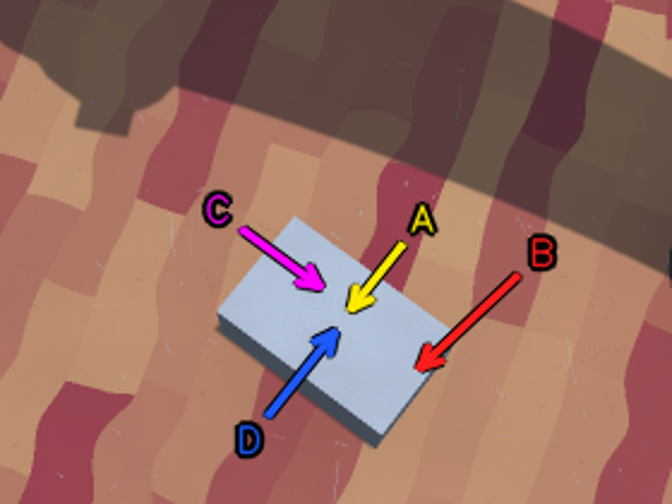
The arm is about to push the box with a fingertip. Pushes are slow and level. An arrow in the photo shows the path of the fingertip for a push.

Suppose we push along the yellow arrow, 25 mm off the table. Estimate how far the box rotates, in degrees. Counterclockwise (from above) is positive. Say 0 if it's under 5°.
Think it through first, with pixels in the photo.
The push goes from (402, 245) to (351, 308).
In the photo, it goes mostly down.
The center of mass is at (335, 334). Projected to the push's height, it's at (336, 327).
The push's line passes through the center of mass.
Pushing down, through the center of mass, slides it with almost no turn.
Answer: 0
